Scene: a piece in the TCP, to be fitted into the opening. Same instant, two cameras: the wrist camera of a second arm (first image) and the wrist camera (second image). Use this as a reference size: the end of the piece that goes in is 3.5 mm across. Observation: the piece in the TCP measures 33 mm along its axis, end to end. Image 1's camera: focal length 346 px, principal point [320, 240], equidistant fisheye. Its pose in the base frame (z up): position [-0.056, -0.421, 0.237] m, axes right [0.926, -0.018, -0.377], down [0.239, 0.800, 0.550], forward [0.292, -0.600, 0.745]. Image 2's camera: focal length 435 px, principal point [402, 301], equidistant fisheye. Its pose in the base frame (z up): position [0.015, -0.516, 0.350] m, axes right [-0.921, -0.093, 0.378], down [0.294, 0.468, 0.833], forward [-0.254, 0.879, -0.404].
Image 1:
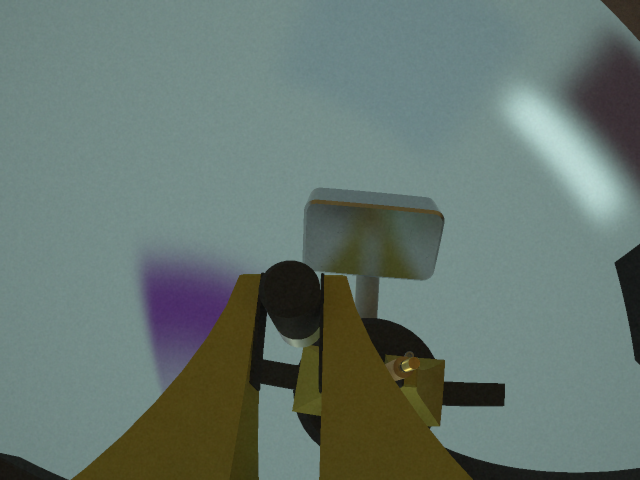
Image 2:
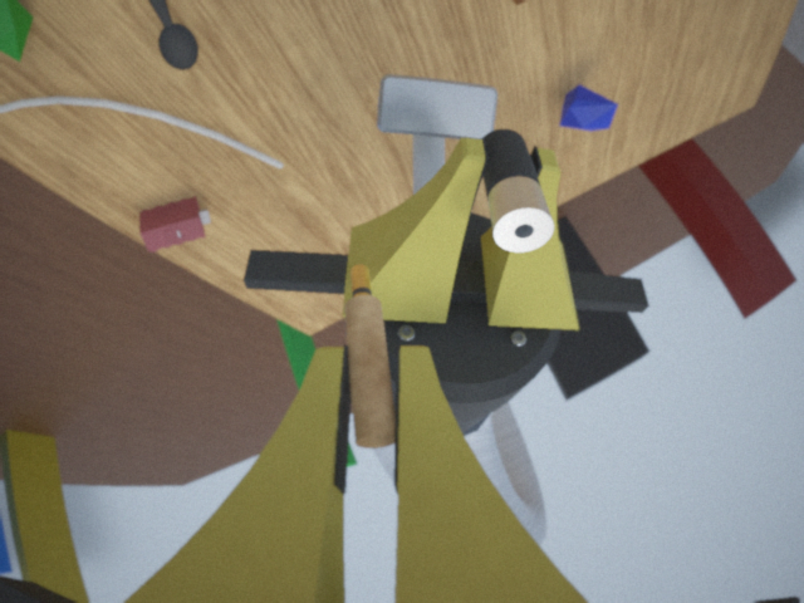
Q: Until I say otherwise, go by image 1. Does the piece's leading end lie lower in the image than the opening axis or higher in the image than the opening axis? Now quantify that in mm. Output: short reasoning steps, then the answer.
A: Tip at [414, 363], opening at [300, 326]
Gap along the axis ≈ 4.5 mm
Pushed straight in, it lands at [418, 360]
Its miss has a component of 37.9 px down in the image
Scale that way ≈ 3.8 px/mm
Offset = 37.9 / 3.8 = 10.0 mm
Answer: Lower, 10.0 mm
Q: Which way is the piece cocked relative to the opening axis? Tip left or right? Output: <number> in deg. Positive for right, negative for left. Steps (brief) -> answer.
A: Tip at [414, 363]
20 mm back along its center line: [391, 371]
If it were straight, that would be at [400, 372]
The difference has a component of 8.2 px left
At about 3.06 px/mm, that's 8.2 / 3.06 = 2.7 mm
Its back end leans asin(2.7 / 20) = 8° that way, so its tip points right
Answer: 8
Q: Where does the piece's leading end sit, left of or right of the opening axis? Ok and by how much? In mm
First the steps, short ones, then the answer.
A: Tip at [414, 363], opening at [300, 326]
Gap along the axis ≈ 4.5 mm
Pushed straight in, it lands at [418, 360]
Its miss has a component of 117.6 px right
Scale that way ≈ 3.92 px/mm
Offset = 117.6 / 3.92 = 30.0 mm
Answer: Right, 30.0 mm
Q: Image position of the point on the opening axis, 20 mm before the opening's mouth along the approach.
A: [305, 342]
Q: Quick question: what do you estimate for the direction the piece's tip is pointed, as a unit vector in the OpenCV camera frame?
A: [0.11, -0.47, -0.88]
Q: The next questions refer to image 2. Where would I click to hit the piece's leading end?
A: [359, 270]
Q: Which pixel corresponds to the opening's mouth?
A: [524, 231]
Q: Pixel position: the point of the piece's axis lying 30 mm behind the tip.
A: [374, 421]
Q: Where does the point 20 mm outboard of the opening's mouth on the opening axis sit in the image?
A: [544, 320]
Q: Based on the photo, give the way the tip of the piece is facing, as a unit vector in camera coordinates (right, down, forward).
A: [-0.13, -0.80, 0.59]
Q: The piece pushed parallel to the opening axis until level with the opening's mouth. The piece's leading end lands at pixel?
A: [361, 252]
